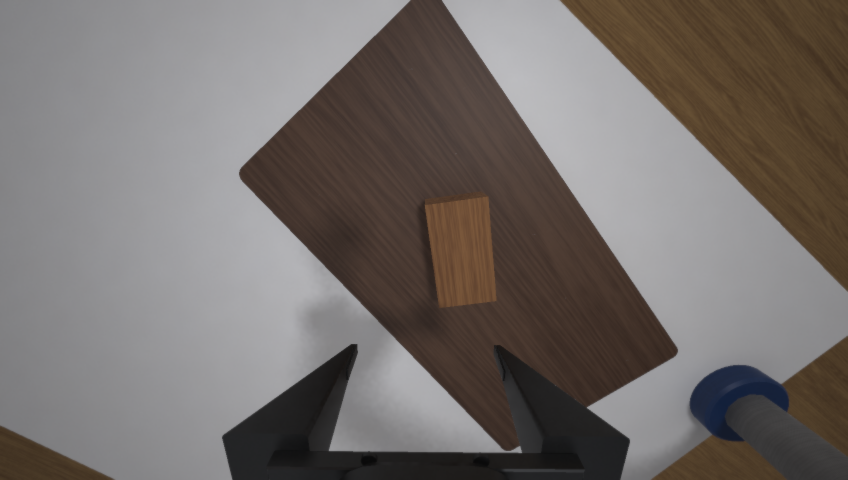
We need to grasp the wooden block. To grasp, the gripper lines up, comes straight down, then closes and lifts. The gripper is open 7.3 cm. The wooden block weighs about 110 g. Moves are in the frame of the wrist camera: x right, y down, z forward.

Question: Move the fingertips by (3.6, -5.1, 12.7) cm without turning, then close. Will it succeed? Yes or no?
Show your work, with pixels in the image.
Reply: Open fingertips: (423, 247) and (499, 247)
Their height above the table: 1.3 cm
Way in: clear.
The fingers overlap it by 2.2 cm from their tips.
Width at the pads: 5.5 cm
Once gripped, the pads press on it about 10° from head-on.
Weight: about 110 g
Center of mass: (460, 249), 0.1 cm horizontally from the middle of where it's gripped
The pads can hold that.
Answer: Yes
